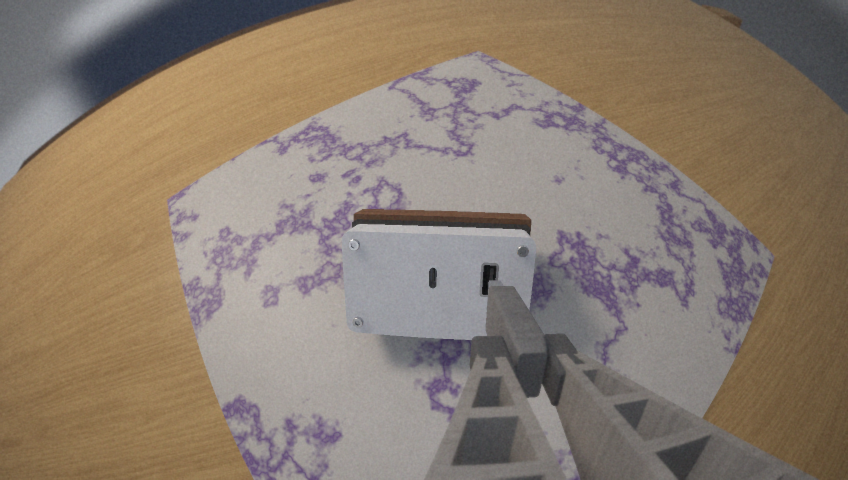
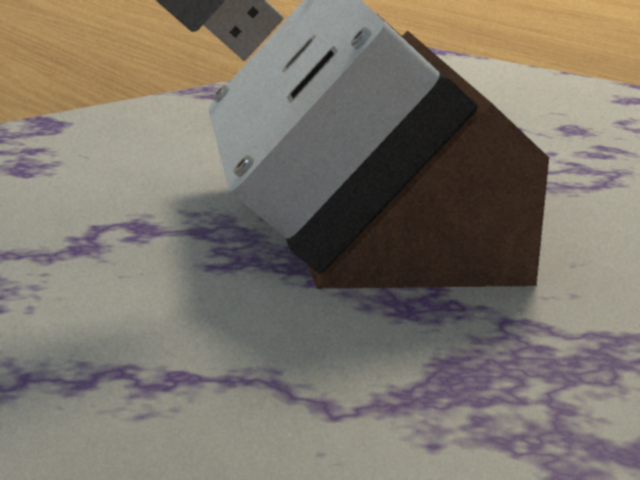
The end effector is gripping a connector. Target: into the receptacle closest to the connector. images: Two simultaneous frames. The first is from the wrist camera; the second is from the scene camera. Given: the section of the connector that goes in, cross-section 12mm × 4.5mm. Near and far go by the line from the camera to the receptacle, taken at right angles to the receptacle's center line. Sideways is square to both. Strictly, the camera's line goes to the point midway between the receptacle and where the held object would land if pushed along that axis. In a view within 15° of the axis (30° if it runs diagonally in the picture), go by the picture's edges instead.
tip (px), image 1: (493, 295)
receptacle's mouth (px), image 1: (489, 280)
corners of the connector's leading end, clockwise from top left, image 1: (488, 280), (500, 280), (498, 310), (486, 310)
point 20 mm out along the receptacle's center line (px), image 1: (493, 299)
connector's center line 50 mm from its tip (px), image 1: (528, 372)
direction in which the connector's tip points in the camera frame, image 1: [0.02, -0.23, 0.97]
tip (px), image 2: (262, 37)
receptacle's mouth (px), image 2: (312, 74)
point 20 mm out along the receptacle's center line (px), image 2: (241, 10)
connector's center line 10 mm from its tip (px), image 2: (227, 5)
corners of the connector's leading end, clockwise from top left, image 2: (280, 13), (284, 18), (244, 62), (241, 56)
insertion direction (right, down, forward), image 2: [0.72, 0.61, 0.32]
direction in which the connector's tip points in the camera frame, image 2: [0.70, 0.59, 0.40]
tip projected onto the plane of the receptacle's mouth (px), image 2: (308, 79)
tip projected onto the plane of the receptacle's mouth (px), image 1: (490, 283)
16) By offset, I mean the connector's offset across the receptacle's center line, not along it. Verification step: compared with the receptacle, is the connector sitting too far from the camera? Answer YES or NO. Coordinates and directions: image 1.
YES
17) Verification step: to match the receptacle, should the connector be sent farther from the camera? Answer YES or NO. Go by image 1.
NO
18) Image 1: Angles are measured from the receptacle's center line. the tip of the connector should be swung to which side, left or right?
right
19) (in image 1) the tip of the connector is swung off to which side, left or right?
left
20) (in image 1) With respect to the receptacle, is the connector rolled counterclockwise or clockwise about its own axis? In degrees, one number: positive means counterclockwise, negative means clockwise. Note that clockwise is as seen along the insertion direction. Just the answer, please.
0
